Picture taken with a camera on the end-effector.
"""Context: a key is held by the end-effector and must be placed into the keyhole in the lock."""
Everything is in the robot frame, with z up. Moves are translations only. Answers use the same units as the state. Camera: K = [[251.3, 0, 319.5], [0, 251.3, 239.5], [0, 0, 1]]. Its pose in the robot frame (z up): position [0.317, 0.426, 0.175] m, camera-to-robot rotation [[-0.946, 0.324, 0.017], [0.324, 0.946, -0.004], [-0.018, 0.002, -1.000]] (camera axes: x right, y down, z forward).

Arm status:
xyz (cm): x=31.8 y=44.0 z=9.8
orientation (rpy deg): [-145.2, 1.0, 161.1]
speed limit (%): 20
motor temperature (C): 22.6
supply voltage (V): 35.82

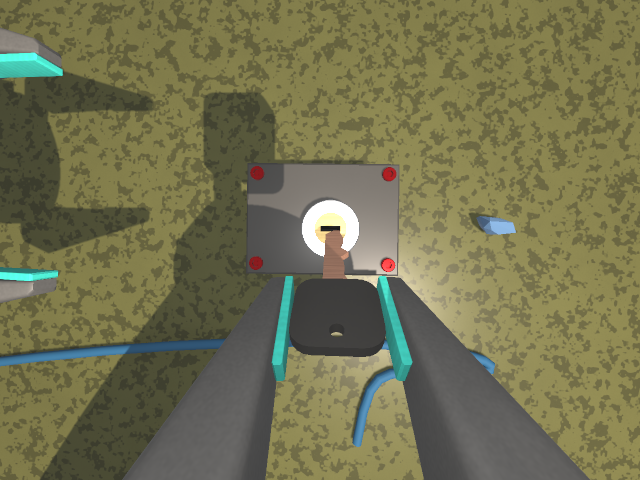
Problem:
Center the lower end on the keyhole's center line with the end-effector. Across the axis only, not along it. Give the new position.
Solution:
x=31.9 y=43.7 z=9.8
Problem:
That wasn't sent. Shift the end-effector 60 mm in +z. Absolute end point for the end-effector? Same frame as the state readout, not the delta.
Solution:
x=31.8 y=44.0 z=15.8
